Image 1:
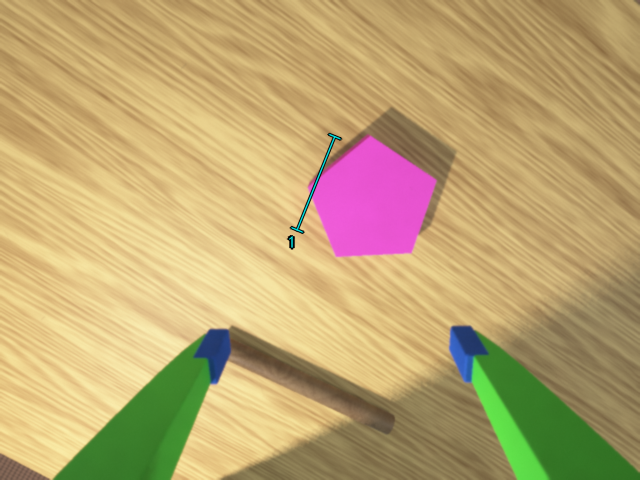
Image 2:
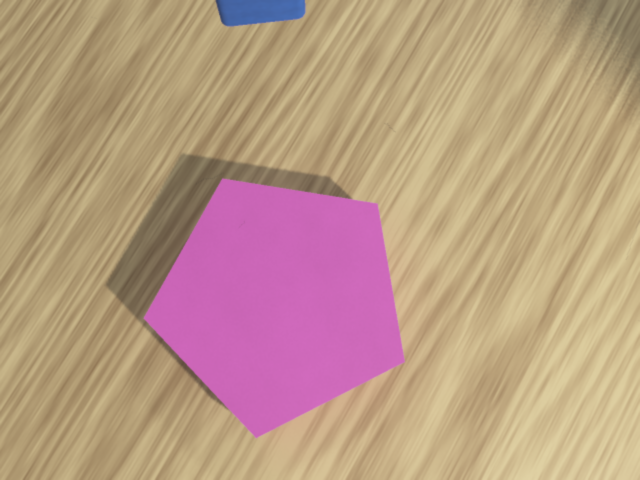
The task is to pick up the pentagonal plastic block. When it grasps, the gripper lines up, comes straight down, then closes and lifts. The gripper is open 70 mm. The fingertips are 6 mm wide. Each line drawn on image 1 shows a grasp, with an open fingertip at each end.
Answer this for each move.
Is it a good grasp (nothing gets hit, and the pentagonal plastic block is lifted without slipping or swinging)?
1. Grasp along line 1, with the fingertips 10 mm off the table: No
